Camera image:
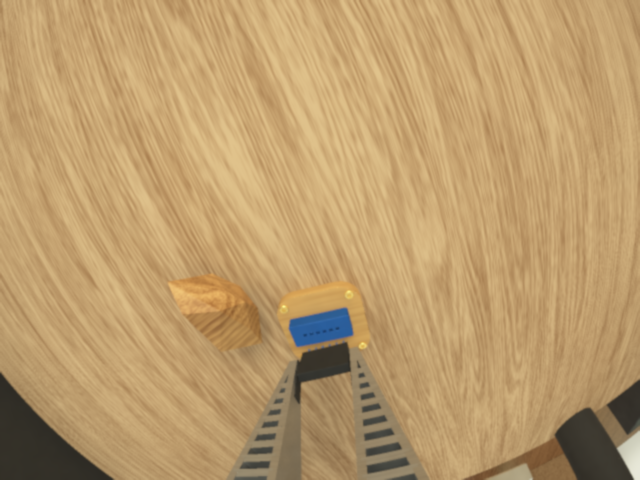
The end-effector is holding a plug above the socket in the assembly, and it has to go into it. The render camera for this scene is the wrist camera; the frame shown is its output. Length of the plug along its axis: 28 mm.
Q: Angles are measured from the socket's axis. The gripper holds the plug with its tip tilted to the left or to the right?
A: The tip is tilted to the right.
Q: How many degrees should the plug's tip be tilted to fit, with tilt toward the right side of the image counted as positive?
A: -3.0°
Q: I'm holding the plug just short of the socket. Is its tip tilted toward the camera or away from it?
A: Away from the camera.
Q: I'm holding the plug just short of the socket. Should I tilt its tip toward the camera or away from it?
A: Toward the camera.
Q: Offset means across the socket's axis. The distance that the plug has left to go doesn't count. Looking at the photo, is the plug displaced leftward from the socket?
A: No
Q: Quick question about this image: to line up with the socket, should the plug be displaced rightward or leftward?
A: It should be displaced leftward.
